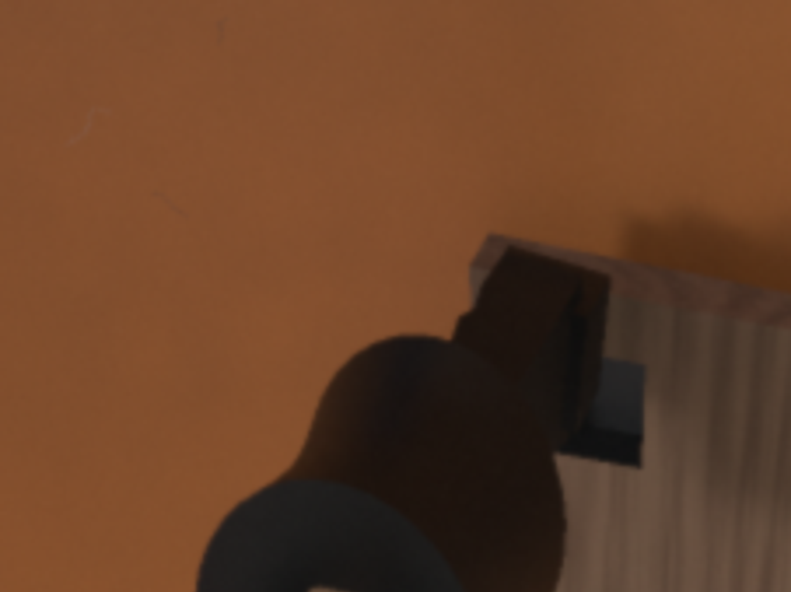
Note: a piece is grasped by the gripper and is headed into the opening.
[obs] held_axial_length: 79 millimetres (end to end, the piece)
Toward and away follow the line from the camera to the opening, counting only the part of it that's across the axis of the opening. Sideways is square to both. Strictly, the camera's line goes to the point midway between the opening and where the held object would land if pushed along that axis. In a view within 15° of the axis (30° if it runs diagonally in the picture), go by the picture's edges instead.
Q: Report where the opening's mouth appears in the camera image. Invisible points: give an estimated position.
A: (596, 409)

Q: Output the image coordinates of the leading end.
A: (557, 316)

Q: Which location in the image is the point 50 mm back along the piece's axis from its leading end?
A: (407, 563)

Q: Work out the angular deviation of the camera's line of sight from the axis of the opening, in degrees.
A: 35.7°

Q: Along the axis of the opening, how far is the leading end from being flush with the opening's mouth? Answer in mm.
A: 8.2 mm

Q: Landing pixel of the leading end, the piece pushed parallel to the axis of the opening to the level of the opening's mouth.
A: (573, 284)

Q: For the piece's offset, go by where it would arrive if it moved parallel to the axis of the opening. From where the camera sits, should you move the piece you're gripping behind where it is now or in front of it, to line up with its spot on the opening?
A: Behind

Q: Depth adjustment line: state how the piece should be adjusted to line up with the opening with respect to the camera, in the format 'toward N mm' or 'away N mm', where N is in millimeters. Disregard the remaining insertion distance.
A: away 15.8 mm

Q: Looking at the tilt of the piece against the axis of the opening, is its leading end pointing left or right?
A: Right

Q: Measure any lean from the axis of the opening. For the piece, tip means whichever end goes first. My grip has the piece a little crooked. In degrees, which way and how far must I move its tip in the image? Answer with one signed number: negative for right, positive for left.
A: 2.7°

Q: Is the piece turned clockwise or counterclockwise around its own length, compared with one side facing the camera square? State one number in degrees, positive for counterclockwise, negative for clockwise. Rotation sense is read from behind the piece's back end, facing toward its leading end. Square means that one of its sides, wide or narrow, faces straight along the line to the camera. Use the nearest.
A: 20.7
